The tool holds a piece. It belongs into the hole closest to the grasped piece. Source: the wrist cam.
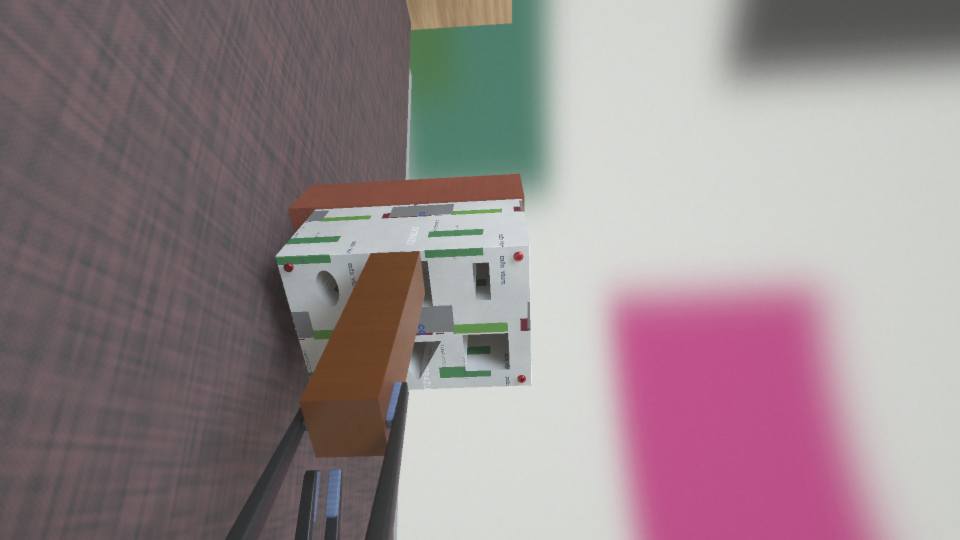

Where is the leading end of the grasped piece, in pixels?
(398, 273)
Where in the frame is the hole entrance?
(404, 285)
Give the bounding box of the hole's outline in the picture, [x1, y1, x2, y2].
[373, 260, 433, 308]
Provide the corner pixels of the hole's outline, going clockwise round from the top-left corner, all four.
(373, 263), (427, 260), (433, 306), (382, 308)
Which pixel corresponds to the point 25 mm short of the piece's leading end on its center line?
(388, 302)
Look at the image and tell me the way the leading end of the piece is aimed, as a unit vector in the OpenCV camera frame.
[0.01, -0.47, 0.88]
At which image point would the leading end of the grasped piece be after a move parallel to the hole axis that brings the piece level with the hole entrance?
(400, 266)
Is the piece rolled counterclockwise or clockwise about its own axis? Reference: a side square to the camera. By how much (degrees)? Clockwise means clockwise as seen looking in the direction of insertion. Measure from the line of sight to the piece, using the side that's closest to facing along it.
24° counterclockwise
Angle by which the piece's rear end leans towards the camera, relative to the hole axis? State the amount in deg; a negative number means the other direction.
0
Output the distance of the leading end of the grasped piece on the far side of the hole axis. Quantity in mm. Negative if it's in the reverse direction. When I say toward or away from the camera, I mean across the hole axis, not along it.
-9.4
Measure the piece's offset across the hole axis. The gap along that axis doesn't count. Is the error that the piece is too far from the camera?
No
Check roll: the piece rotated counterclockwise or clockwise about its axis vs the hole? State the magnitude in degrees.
0°
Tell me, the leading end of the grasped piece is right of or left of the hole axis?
left
